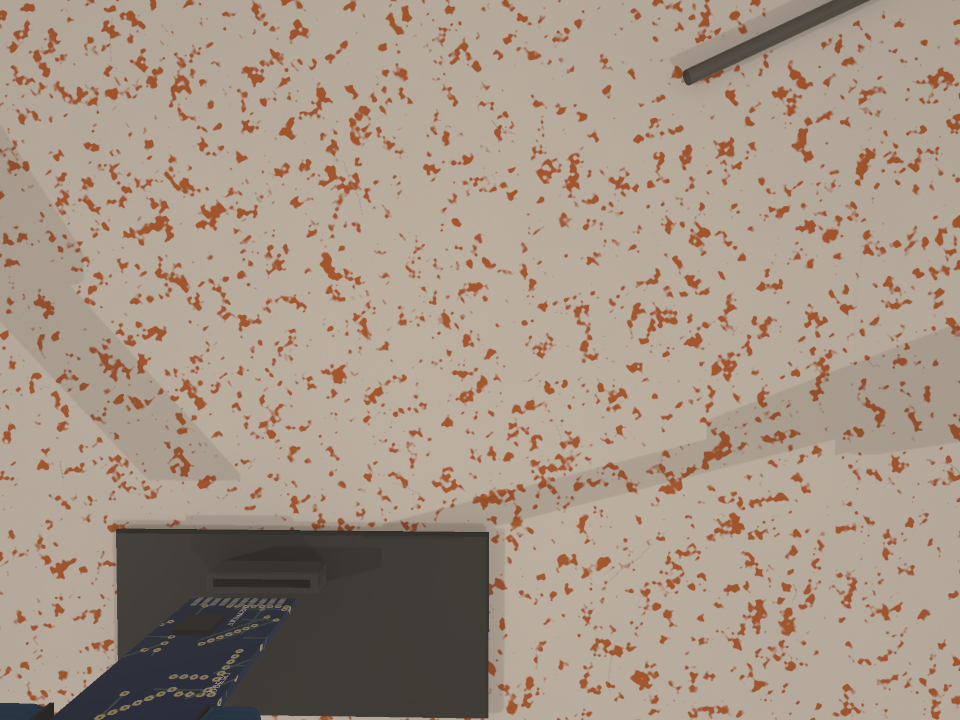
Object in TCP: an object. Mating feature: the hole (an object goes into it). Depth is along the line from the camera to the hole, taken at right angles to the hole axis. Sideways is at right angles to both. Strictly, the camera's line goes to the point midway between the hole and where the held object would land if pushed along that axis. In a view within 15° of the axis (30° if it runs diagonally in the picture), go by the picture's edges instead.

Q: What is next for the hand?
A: It's lined up and straight, so push it straight in.

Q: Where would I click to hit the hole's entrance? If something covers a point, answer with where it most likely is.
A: (261, 583)

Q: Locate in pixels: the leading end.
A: (244, 601)

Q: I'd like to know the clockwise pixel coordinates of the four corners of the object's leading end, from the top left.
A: (193, 596), (296, 597), (296, 605), (193, 604)

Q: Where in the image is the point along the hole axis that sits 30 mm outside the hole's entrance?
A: (195, 653)

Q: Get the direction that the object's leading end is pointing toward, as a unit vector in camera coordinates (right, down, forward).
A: [0.02, -0.03, 1.00]

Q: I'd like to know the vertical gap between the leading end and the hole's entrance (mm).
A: 9.3 mm

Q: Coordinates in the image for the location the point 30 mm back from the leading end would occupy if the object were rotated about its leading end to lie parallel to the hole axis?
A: (166, 683)

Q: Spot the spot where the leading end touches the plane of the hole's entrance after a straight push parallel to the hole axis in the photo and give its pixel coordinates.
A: (262, 582)

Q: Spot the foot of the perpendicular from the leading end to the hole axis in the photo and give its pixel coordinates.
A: (244, 601)

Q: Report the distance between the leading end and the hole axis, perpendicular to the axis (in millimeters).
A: 0.1 mm
